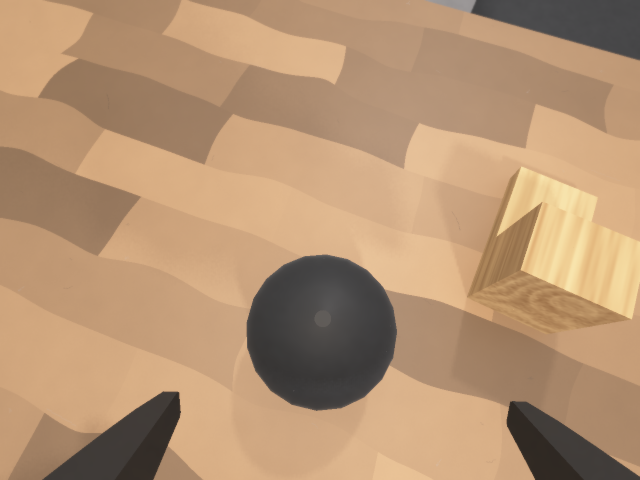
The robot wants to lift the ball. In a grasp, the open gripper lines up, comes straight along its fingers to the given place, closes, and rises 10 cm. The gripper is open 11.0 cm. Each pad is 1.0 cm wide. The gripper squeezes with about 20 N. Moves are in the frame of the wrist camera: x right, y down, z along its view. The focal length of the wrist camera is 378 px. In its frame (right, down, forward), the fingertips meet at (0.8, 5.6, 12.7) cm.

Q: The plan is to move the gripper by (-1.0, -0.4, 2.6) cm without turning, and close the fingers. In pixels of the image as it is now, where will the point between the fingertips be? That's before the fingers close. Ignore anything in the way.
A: (315, 368)

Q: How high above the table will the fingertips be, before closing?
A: 6.1 cm

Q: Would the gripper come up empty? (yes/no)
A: yes

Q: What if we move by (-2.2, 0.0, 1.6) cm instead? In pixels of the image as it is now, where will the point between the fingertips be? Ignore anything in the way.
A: (283, 388)

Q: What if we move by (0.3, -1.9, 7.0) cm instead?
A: (340, 310)

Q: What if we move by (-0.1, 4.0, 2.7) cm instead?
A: (336, 475)

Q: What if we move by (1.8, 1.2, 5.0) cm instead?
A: (376, 386)
